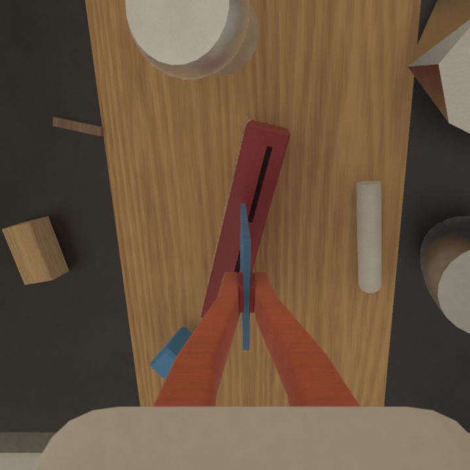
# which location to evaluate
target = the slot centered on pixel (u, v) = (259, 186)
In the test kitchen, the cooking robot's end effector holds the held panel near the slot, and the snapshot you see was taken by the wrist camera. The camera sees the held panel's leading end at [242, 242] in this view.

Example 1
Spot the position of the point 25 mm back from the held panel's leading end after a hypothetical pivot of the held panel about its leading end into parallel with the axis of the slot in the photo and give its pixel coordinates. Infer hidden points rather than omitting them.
[239, 257]
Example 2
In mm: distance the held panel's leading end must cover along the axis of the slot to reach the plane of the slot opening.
Hard to tell when looking along the axis: probably 0 to 17 mm. A look from the side would settle it.
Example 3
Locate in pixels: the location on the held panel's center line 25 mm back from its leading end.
[243, 254]
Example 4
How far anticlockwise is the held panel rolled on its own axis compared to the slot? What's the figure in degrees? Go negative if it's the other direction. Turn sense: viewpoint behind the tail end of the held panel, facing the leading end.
+14
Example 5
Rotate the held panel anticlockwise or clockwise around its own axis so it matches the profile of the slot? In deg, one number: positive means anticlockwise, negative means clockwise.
-14
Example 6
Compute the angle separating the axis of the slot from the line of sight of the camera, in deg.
12
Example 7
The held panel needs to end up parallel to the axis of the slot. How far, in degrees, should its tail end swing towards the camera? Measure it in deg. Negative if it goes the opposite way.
-6
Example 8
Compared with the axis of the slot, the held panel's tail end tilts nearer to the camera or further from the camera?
Nearer
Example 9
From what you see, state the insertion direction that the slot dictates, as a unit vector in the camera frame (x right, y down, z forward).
[0.10, -0.34, 0.94]
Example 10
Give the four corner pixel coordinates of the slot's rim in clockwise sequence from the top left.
[266, 146], [272, 147], [252, 223], [247, 222]
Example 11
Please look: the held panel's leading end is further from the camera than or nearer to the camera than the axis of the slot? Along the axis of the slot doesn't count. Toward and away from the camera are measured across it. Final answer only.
Further
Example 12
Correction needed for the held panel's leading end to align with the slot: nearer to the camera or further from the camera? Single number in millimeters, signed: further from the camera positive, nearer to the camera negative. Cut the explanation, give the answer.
-34.6
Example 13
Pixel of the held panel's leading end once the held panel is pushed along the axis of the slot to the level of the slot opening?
[244, 235]
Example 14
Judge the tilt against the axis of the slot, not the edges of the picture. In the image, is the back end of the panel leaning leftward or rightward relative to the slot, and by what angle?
Rightward, 5°
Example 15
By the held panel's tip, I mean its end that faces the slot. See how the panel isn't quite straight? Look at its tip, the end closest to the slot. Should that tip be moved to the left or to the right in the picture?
Right
